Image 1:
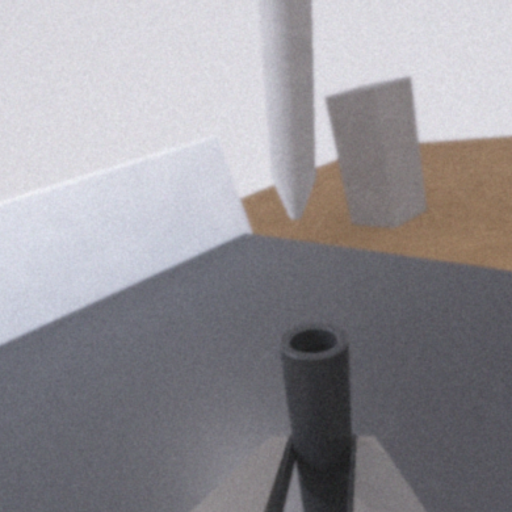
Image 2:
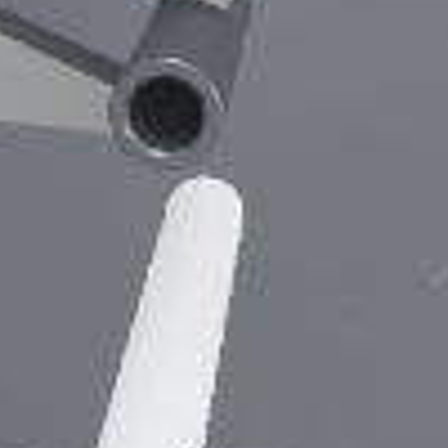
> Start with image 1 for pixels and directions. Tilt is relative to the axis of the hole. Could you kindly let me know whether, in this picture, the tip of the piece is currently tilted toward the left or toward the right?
The tip is tilted toward the left.
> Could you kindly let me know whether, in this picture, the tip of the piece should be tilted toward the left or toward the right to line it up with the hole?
The tip should be tilted toward the right.
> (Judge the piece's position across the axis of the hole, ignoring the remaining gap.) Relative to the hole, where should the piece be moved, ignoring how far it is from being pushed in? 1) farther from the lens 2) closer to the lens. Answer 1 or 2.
2
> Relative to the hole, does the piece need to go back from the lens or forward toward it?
Forward toward the lens, 8 mm.
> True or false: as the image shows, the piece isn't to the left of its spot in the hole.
False
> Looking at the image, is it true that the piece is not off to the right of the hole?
Yes
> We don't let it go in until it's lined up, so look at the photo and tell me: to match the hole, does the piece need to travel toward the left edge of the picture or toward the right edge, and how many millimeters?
Toward the right edge, 1 mm
